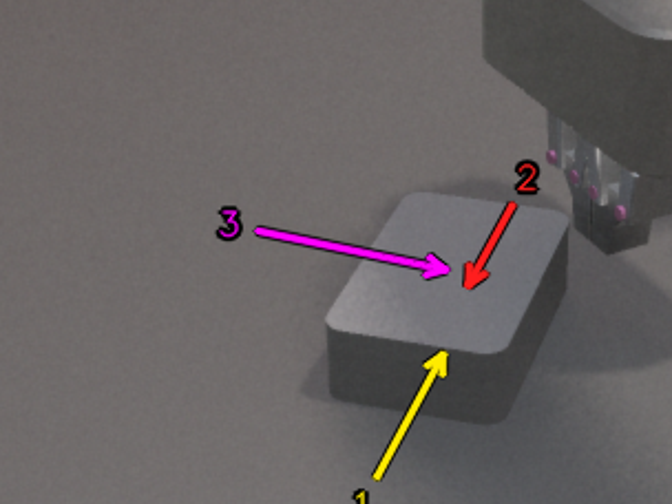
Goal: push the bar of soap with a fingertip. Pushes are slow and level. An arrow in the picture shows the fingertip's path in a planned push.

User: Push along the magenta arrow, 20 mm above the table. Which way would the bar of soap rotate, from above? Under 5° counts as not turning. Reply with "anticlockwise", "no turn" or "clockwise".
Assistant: clockwise

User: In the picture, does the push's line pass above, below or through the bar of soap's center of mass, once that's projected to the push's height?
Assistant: Above it

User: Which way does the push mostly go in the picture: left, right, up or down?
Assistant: right
